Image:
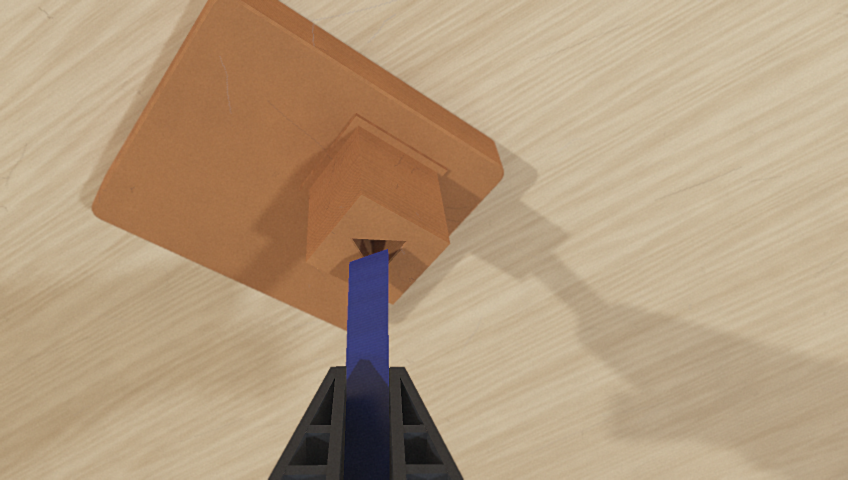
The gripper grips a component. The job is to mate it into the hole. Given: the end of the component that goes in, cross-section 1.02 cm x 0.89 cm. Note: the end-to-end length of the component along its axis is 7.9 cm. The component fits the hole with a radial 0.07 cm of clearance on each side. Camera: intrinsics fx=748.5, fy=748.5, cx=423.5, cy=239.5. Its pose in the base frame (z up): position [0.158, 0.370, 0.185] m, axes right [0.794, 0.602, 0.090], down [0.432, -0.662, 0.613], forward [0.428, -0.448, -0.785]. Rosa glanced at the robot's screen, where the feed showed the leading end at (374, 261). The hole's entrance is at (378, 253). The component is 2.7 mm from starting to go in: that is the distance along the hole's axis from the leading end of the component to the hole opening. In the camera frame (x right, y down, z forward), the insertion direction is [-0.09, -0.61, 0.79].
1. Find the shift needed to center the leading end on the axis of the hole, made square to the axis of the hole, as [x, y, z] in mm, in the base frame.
[0.6, 0.7, 0.0]

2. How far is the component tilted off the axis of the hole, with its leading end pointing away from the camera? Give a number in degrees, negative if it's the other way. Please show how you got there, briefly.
If it were straight, the component would be seen about 39° from end-on
It's seen about 52° from end-on
Its back end leans 52 - 39 = 13° away from the camera, so its leading end points toward the camera
So: -13

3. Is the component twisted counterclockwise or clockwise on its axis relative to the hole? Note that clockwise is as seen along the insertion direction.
Counterclockwise

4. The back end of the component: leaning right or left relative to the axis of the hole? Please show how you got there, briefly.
Leading end at (374, 261)
30 mm back along its center line: (373, 375)
If it were straight, that would be at (380, 355)
The difference has a component of 8.0 px left
At about 4.91 px/mm, that's 8.0 / 4.91 = 1.6 mm
Its back end leans asin(1.6 / 30) = 3° that way, so its leading end points right
So: Left

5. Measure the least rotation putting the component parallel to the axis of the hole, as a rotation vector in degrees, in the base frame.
[-12, -5, 0]

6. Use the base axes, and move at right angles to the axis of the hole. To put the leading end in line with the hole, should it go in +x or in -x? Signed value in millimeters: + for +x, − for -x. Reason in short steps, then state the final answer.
Move right ≈ 0.9 mm, along [0.79, 0.61, 0.00]
Move away from the camera ≈ -0.2 mm, along [0.61, -0.79, 0.00]
x: 0.9 × 0.79 + -0.2 × 0.61 = 0.6 mm
So: 0.6
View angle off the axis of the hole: 39 deg
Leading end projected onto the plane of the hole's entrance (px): (374, 253)
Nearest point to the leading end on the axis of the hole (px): (378, 260)
